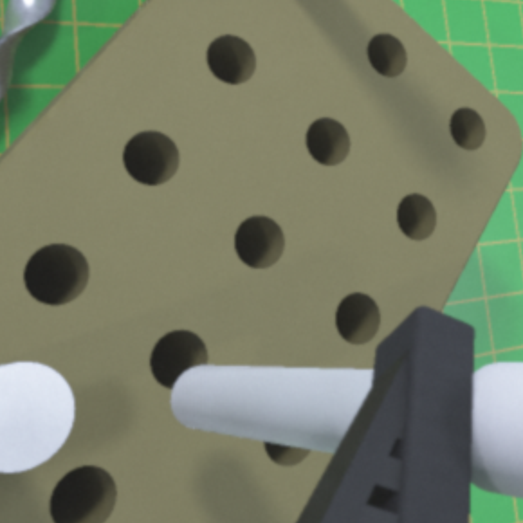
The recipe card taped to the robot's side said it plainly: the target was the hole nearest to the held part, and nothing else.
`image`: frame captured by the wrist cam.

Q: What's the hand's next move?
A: Swing the held part's tail end 2.3° up in the image, pivoting on its tip. Move the held part 7.1 mm up in the image and 2.9 mm away from the camera. Then push it straight in.
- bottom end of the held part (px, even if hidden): (199, 396)
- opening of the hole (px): (179, 359)
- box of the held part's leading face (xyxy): [172, 368, 225, 425]
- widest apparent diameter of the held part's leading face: 59 px
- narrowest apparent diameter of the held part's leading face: 51 px
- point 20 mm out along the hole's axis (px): (216, 355)
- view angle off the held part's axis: 19.9°
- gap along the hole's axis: 19.4 mm
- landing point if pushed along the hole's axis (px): (163, 397)
